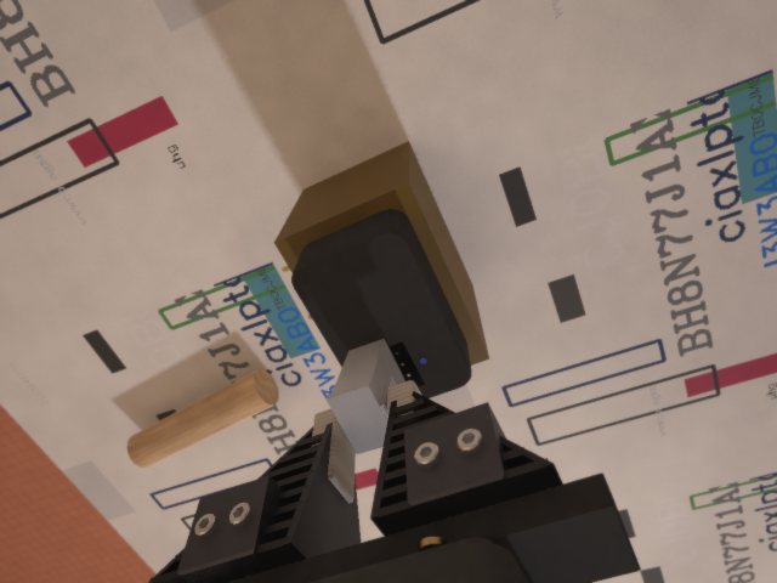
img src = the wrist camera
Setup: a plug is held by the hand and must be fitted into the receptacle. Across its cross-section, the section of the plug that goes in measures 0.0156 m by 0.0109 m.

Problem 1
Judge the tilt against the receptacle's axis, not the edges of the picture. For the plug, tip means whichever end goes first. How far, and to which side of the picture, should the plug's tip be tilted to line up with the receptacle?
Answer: 6° to the left
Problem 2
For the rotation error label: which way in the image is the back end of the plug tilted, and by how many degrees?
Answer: Left, 6°
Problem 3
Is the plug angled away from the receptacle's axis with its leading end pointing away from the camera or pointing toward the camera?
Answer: away
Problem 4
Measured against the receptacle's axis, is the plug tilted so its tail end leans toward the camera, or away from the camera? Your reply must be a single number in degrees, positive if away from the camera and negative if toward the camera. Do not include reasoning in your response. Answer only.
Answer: -4
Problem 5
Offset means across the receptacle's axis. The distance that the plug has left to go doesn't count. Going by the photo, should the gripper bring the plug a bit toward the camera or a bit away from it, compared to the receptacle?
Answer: A bit away from the camera, 2.2 mm.
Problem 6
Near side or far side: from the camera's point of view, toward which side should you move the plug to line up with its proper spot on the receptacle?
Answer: Far side
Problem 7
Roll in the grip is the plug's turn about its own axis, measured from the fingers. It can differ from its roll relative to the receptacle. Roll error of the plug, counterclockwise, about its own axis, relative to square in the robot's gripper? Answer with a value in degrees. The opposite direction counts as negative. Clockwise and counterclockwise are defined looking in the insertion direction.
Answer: 0
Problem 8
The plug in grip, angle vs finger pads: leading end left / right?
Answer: right
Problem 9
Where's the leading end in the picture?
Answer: (378,367)
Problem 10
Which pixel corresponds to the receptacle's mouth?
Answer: (395,369)
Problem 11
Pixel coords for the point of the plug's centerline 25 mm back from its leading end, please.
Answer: (362,421)
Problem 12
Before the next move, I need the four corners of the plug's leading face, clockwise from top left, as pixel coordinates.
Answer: (349,350), (384,338), (407,383), (372,394)
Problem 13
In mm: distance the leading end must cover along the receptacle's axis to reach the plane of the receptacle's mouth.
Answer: 2.2 mm
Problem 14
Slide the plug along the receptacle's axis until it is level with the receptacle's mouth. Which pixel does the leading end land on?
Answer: (378,362)
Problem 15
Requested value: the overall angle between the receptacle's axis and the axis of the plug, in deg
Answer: 7°
